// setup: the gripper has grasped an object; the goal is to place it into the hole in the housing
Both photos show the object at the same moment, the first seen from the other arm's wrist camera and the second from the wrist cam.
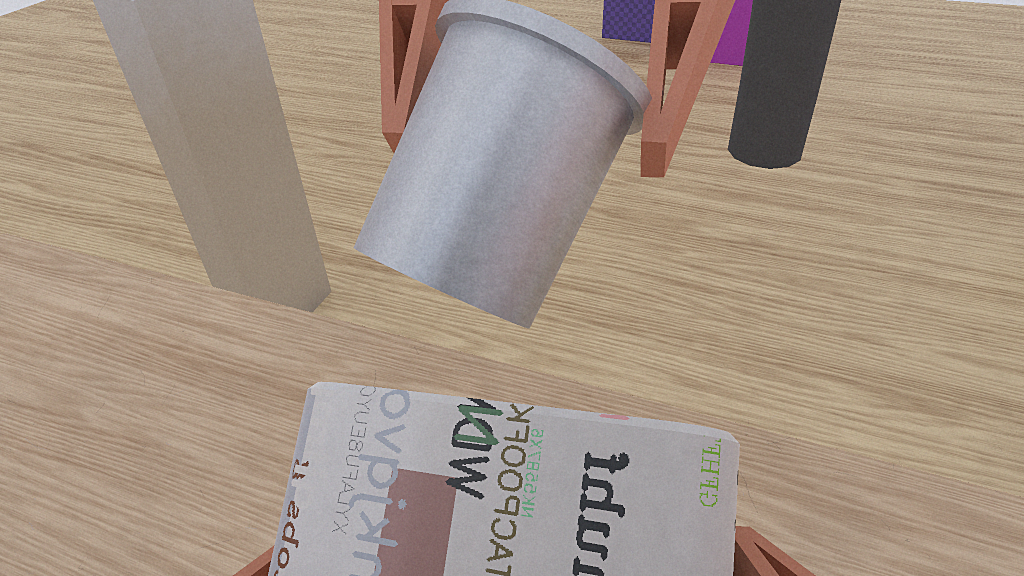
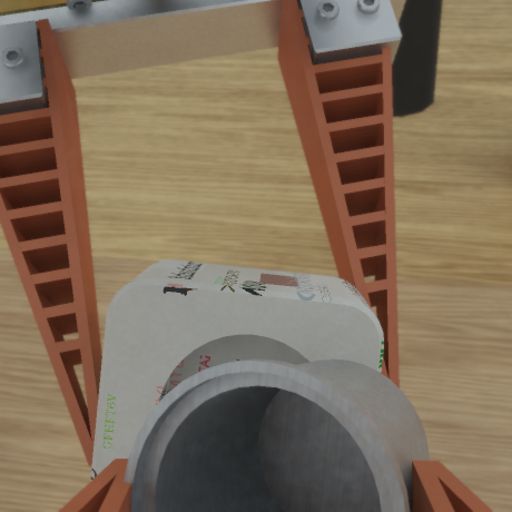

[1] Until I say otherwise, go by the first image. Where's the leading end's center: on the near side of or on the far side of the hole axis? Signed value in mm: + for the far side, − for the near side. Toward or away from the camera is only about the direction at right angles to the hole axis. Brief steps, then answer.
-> The first image: leading end at (442, 288), hole at (530, 418)
The second image: leading end at (337, 450), hole at (245, 423)
Let g be the gap along the axis, d the offset away from the first image's camera, and s the offset to the right in the first image
s ≈ -12.2 mm
In the first image it looks 13.7 mm out along the axis: 1.0 g - 0.06 d = 13.7
In the second image it looks 1.9 mm out along the axis: 0.33 g + 0.88 d + 0.34 s = 1.9
Solving: g = 13.8 mm, d = 1.7 mm
So: 1.7
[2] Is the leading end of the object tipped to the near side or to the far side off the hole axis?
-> Far side
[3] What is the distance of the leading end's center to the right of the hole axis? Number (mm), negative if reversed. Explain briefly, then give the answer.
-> Leading end at (442, 288), hole at (530, 418)
Gap along the axis ≈ 13.8 mm
Pushed straight in, it lands at (423, 404)
Its miss has a component of 108.2 px left
Scale that way ≈ 8.85 px/mm
Offset = 108.2 / 8.85 = 12.2 mm
So: -12.2
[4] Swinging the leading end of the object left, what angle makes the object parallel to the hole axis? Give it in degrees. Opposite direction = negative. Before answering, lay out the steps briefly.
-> Leading end at (442, 288)
20 mm back along its center line: (513, 136)
If it were straight, that would be at (468, 136)
The difference has a component of 46.0 px right
At about 8.14 px/mm, that's 46.0 / 8.14 = 5.7 mm
Its rear end leans asin(5.7 / 20) = 17° that way, so its leading end points left
So: -17
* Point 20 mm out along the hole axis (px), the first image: (552, 250)
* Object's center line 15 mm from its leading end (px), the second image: (302, 478)
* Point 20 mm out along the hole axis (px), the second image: (238, 481)
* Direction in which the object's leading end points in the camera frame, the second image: [0.35, 0.13, 0.93]
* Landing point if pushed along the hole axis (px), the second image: (329, 414)
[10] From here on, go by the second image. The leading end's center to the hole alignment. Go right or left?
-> Left
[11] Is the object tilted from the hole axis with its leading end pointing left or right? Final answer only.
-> Right
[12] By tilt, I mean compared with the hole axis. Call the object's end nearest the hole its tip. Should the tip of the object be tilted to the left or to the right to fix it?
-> The tip should be tilted to the left.
